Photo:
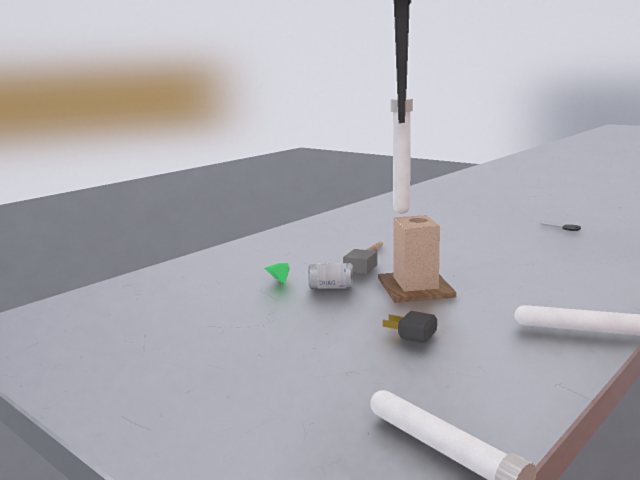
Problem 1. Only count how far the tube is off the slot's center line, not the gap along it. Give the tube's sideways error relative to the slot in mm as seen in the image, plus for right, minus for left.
-16.7 mm
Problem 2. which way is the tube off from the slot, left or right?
left
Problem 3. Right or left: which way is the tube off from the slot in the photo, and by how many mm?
Left, 16.7 mm
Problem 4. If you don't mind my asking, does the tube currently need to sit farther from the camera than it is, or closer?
closer
